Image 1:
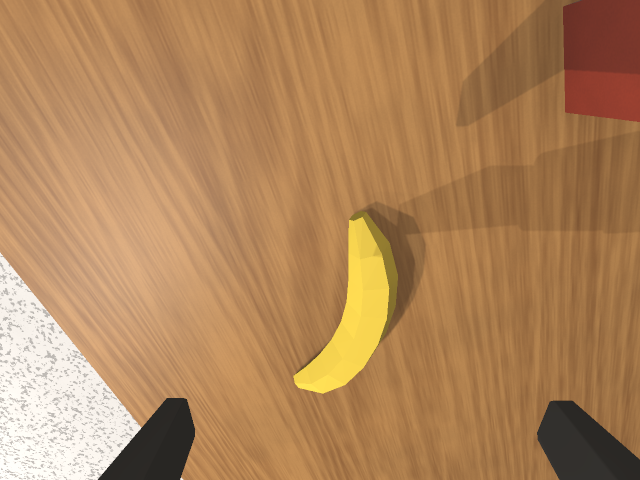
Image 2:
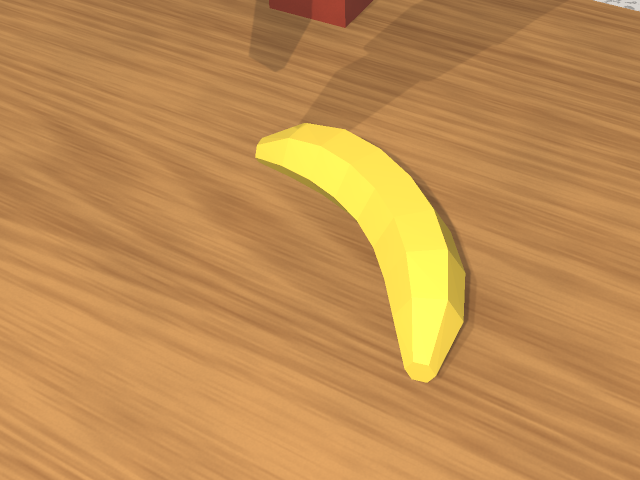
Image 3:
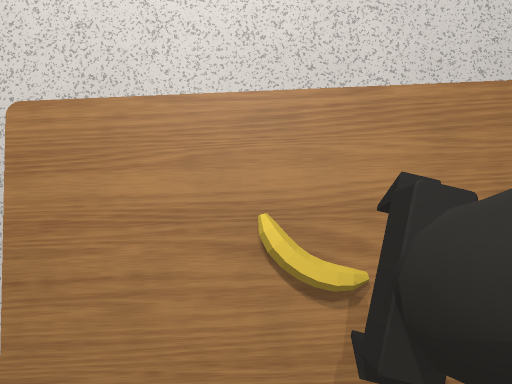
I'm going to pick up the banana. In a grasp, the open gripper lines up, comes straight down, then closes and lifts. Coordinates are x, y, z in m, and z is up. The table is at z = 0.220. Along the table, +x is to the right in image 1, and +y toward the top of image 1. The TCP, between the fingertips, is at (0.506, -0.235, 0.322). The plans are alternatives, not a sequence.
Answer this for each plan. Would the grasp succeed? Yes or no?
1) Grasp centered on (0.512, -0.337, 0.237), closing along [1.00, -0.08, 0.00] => No
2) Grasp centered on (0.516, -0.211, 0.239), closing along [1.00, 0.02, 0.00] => No
